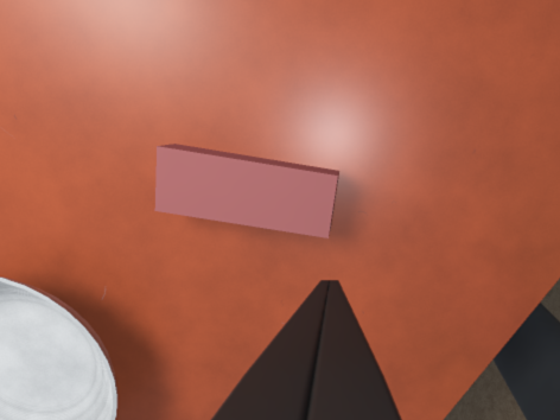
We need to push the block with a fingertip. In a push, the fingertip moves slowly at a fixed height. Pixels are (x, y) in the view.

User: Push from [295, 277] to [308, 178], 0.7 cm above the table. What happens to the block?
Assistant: It slides, and turns counterclockwise by about 30° (seen from above).
